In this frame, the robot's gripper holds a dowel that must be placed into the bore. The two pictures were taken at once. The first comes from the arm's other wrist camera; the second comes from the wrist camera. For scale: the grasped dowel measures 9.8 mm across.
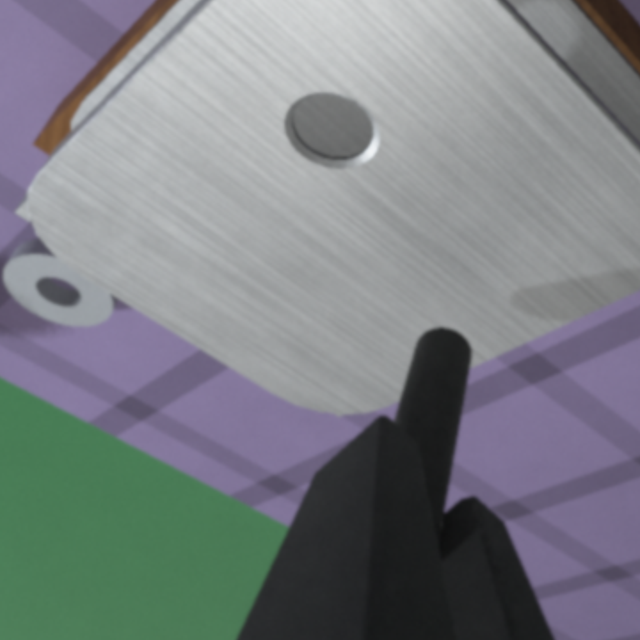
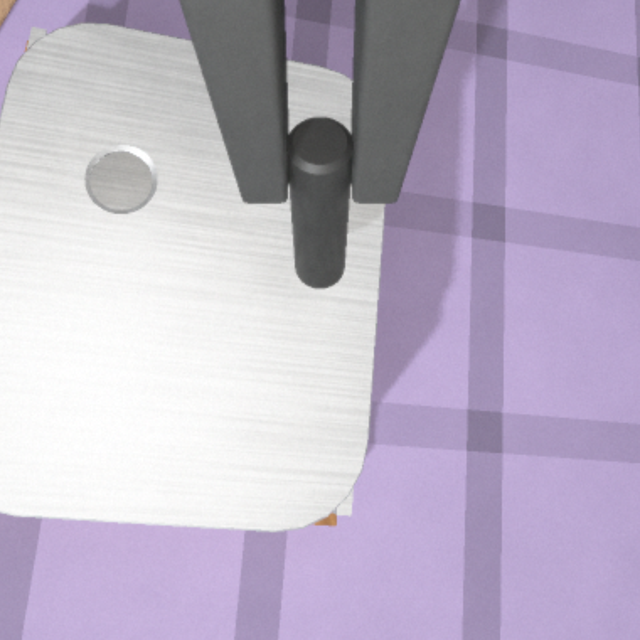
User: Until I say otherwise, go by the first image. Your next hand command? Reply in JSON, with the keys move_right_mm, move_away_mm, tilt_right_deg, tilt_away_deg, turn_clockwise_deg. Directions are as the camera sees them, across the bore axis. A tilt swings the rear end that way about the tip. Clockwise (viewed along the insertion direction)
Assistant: {"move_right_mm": -23.9, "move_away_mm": -34.8, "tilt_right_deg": 5, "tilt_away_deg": 20, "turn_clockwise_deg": 0}
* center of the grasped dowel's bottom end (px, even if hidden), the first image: (444, 349)
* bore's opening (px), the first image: (331, 132)
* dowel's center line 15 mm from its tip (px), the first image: (432, 400)
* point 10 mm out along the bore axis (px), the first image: (318, 177)
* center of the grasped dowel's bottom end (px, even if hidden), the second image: (319, 267)
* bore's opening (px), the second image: (121, 179)
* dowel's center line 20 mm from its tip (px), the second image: (319, 223)
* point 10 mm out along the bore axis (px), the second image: (123, 166)
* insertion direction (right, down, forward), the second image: [-0.27, 0.27, 0.93]
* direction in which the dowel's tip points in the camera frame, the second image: [0.00, 0.51, 0.86]
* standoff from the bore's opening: 9 mm
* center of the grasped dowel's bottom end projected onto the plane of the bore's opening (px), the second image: (308, 272)
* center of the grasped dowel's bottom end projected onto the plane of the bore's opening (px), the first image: (449, 309)
